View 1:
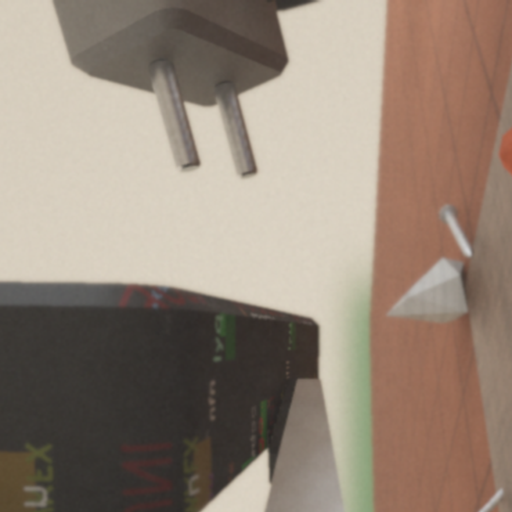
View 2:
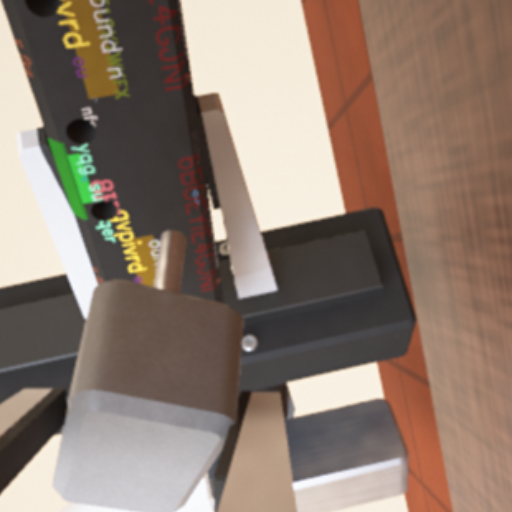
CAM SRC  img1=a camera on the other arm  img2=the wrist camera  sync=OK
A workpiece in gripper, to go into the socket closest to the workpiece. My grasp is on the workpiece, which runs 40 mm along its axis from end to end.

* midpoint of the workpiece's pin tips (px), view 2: (162, 269)
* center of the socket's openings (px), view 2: (93, 173)
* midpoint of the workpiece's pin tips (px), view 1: (221, 173)
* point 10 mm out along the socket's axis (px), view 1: (178, 256)

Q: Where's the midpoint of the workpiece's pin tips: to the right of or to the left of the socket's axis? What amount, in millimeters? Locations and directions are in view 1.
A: right, 8 mm
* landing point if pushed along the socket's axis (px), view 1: (221, 308)

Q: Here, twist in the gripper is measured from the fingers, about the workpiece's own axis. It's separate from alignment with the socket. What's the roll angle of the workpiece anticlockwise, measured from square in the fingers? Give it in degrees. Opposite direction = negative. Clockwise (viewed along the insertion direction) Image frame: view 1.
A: -21

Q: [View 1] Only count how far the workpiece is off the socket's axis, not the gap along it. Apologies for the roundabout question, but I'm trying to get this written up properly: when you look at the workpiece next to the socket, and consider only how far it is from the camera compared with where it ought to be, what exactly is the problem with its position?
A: It's too close to the camera
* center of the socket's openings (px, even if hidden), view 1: (179, 308)
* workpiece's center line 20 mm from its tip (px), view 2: (149, 362)
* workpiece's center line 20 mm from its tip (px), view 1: (190, 60)
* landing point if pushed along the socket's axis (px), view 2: (145, 180)
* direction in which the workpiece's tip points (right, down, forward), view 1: [0.25, 0.96, 0.15]

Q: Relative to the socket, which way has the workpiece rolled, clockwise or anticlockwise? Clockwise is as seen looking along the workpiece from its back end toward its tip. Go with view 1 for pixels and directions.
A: clockwise

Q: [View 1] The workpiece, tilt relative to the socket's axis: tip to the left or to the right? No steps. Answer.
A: right

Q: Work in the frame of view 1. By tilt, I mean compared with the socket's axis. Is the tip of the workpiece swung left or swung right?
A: It's swung right.

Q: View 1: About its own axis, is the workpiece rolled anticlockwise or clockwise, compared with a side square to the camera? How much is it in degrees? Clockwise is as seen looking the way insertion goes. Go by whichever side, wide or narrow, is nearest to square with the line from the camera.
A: clockwise, 32 degrees
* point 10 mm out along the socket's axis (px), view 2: (98, 208)

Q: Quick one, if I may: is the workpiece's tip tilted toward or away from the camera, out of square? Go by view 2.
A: Toward

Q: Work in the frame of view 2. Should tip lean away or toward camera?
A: away
